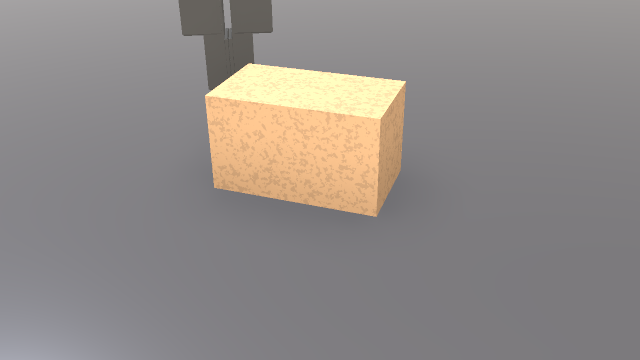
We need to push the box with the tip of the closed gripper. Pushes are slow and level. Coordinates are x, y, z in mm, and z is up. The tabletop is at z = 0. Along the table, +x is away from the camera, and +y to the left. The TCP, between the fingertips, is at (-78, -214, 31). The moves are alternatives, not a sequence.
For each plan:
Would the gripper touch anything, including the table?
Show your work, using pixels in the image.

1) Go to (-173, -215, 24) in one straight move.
Path of the gripper's tip: (232, 84) to (211, 174)
Height above the table: 31 mm to 24 mm
After 12 mm, a finger hits the box at (250, 96).
Answer: Yes

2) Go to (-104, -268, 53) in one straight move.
Path of the gripper's tip: (232, 84) to (327, 62)
Height above the table: 31 mm to 53 mm
After 22 mm, a finger hits the box at (248, 63).
Answer: Yes

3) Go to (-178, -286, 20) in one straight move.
Path of the gripper's tip: (232, 84) to (369, 185)
Height above the table: 31 mm to 20 mm
After 13 mm, a finger hits the box at (248, 63).
Answer: Yes
